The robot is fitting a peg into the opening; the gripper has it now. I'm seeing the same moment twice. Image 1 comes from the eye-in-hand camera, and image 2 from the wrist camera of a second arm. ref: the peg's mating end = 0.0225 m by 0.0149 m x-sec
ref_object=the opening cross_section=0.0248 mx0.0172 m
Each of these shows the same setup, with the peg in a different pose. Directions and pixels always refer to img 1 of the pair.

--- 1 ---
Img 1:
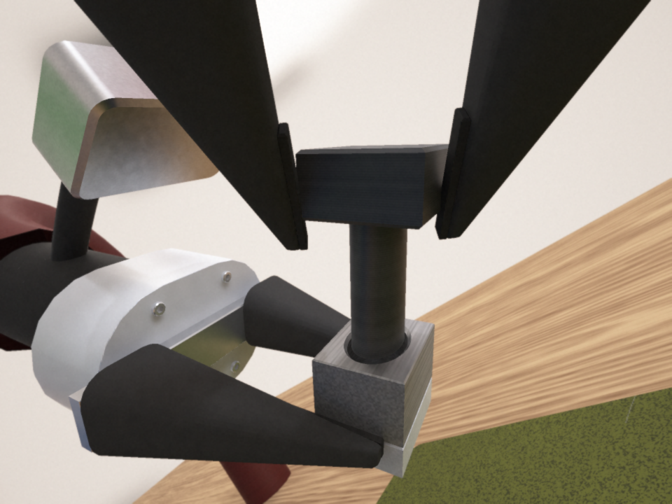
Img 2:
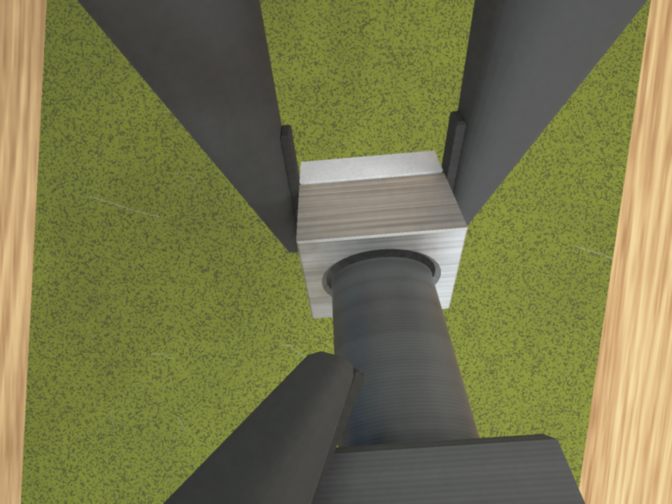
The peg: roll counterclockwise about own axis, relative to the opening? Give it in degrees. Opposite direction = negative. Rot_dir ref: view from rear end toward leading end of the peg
0

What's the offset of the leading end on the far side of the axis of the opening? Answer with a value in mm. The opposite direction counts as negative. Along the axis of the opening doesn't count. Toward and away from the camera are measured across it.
0

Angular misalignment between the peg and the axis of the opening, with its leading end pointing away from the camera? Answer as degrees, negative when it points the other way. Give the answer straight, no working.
0

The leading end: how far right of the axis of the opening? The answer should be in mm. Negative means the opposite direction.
0

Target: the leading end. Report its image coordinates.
[378, 339]

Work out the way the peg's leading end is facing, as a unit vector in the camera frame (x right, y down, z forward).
[0.03, 0.96, 0.29]

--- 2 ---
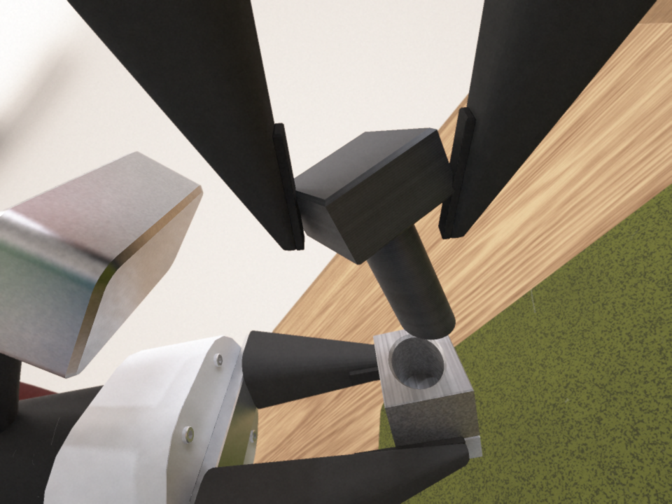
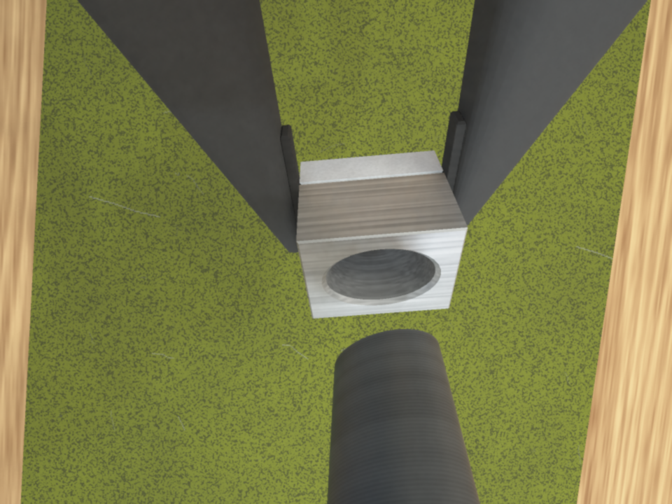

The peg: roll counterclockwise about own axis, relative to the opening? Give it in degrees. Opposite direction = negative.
26

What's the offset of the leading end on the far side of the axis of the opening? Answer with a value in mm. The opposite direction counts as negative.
-1

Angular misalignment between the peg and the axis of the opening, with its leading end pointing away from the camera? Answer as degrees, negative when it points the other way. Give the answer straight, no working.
5

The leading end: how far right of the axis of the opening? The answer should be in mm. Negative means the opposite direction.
5

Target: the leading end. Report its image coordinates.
[425, 318]

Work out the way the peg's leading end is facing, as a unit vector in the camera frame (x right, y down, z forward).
[0.45, 0.78, 0.44]

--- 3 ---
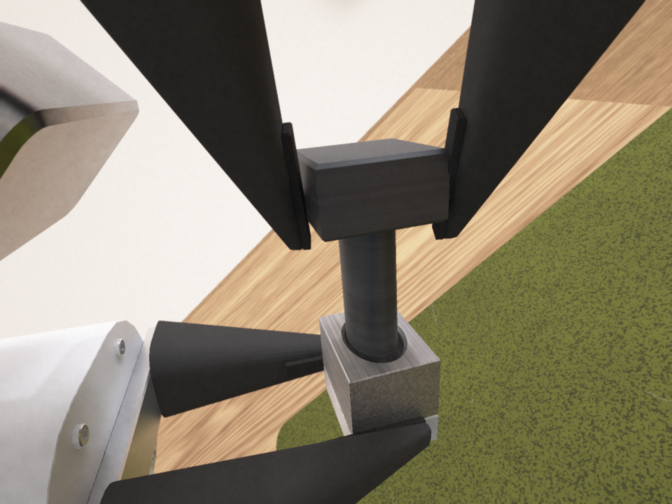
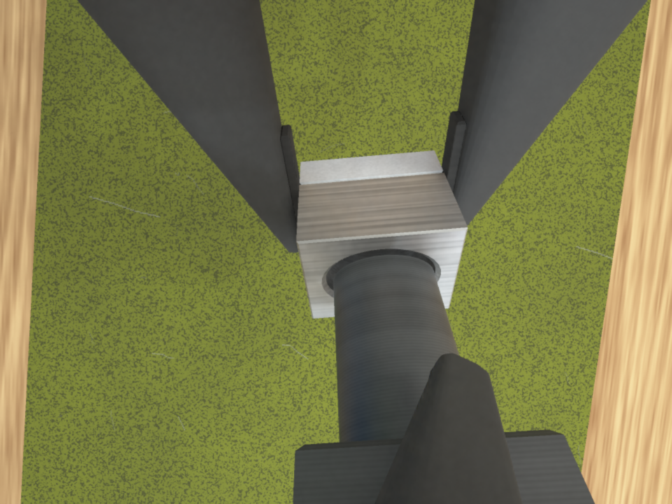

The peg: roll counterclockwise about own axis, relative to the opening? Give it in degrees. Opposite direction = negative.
0

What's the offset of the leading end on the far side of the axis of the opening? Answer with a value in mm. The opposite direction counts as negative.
0

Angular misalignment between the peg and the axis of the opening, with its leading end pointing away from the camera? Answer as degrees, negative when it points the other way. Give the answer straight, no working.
0

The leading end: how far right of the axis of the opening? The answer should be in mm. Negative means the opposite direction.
-1

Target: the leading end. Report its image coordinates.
[371, 334]

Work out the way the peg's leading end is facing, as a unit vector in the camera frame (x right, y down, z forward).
[0.08, 0.92, 0.38]

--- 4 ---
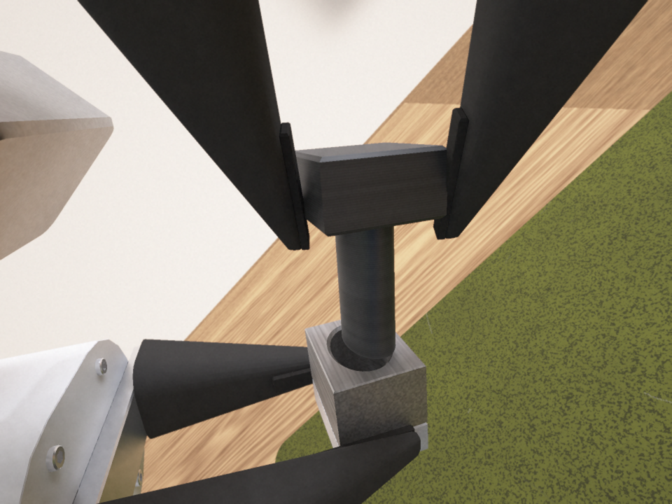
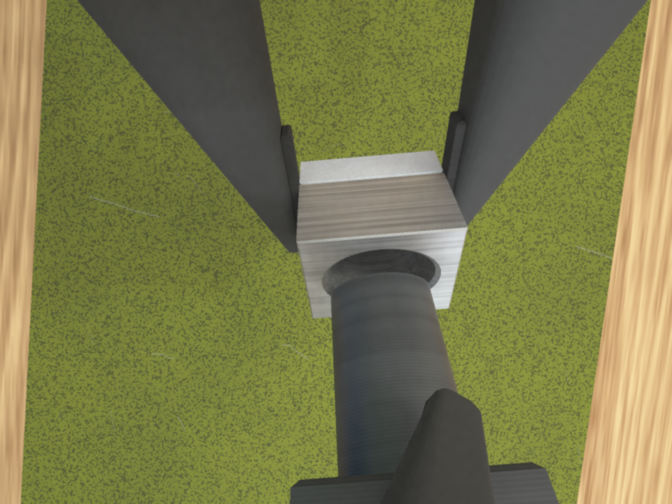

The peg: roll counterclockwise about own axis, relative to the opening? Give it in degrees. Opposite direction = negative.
2

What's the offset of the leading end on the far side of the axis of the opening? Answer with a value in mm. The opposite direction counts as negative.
0

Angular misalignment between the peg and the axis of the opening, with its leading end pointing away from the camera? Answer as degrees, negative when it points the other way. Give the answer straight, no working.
-1

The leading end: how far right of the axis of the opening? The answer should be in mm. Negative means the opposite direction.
3

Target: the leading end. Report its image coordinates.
[367, 338]

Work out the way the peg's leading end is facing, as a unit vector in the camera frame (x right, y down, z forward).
[0.06, 0.94, 0.33]
